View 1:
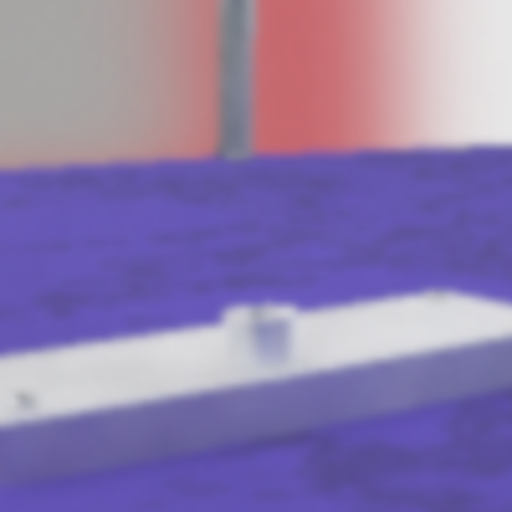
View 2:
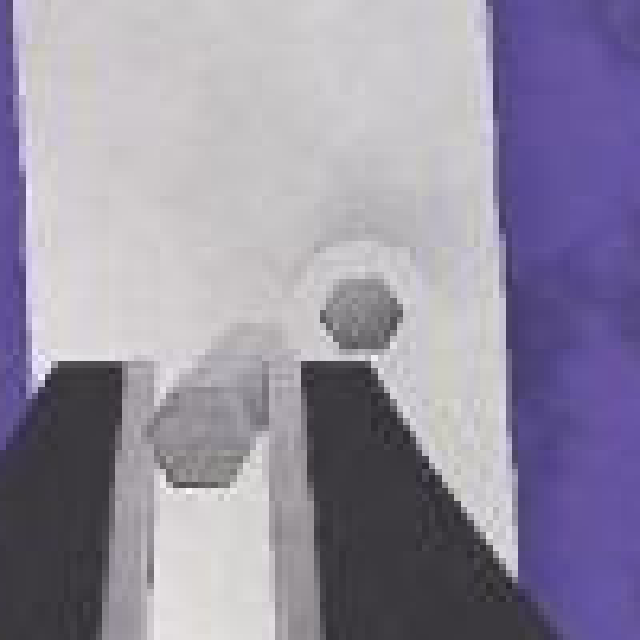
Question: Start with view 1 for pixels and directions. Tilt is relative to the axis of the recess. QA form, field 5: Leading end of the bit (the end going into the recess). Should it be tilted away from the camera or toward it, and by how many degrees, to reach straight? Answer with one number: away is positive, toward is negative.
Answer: 5°

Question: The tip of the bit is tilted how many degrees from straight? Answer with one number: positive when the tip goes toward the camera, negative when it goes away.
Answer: +5°

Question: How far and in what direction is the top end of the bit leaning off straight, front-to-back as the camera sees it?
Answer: 5° away from the camera

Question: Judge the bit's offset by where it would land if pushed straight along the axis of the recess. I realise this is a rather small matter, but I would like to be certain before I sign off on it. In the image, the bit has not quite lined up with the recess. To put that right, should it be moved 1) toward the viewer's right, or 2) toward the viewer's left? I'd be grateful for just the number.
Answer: 1

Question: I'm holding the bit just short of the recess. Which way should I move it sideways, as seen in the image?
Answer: Right.

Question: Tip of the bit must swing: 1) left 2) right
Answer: 2

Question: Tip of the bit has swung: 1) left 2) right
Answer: 1

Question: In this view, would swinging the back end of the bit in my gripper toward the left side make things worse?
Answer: No

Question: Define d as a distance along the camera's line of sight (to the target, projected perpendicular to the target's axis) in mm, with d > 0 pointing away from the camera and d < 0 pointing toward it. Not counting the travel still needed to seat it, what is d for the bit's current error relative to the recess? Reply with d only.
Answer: 7.0

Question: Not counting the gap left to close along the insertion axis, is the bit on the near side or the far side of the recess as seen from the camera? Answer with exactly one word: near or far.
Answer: far
